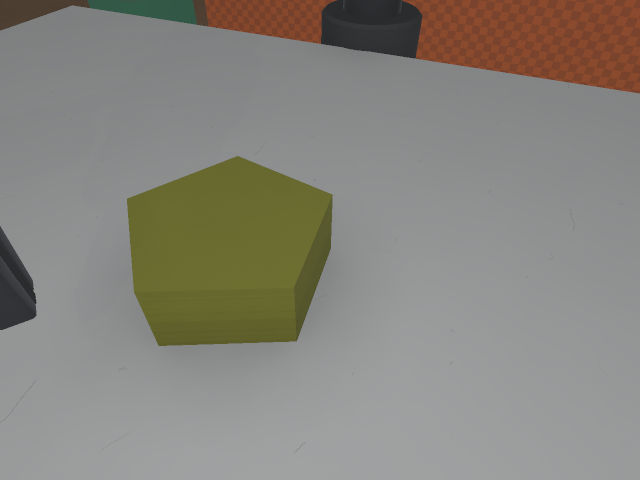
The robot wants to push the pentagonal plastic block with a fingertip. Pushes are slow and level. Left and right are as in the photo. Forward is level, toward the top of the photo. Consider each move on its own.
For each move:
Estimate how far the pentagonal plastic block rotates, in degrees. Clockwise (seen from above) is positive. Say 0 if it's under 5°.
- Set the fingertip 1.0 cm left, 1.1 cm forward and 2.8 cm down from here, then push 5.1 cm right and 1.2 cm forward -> -13
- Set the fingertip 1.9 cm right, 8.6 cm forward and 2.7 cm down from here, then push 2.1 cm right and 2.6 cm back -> 0
